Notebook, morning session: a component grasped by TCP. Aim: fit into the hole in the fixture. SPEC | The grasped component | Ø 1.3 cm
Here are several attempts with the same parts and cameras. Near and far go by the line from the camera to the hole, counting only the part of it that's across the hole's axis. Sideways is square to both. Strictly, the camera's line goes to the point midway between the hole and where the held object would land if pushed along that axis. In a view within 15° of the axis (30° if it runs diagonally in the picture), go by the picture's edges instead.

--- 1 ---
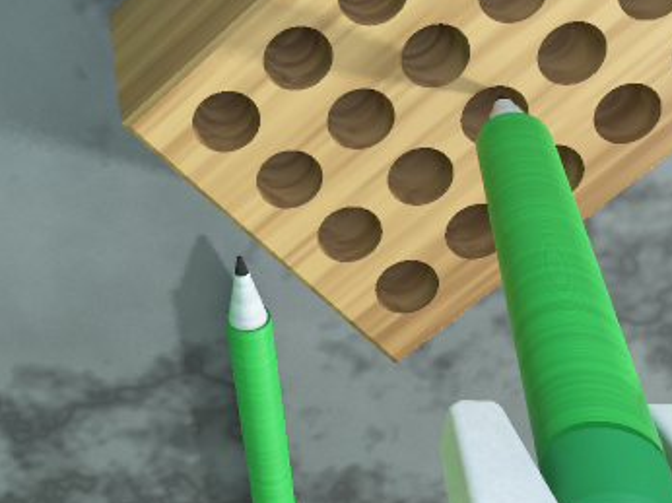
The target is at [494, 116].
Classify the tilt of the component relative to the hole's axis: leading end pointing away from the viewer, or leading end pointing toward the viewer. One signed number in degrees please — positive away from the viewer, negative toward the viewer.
12

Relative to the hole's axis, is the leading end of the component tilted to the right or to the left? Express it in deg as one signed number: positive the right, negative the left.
12

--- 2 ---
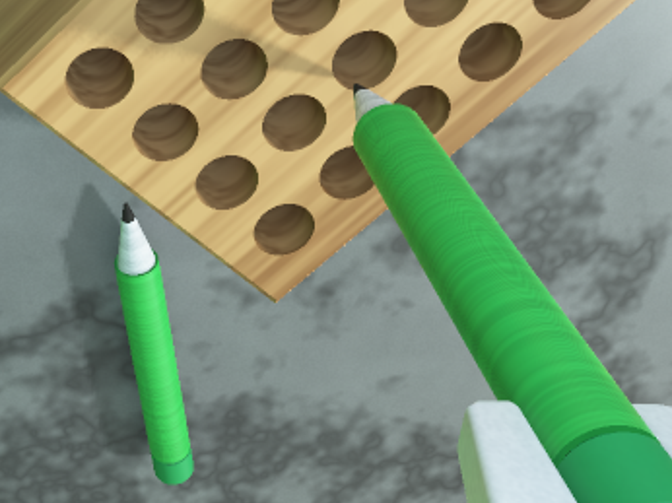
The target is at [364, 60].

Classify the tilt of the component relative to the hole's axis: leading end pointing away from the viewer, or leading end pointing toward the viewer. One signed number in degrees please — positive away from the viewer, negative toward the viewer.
7

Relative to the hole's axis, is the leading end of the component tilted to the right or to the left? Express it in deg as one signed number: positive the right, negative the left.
2

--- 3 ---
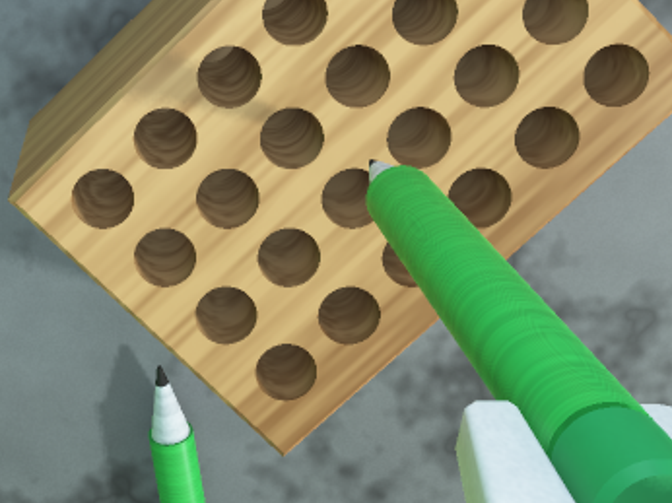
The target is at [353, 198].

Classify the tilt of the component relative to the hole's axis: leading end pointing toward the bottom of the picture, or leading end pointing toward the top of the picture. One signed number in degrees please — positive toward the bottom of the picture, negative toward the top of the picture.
0

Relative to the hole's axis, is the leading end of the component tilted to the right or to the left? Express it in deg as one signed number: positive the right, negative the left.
0
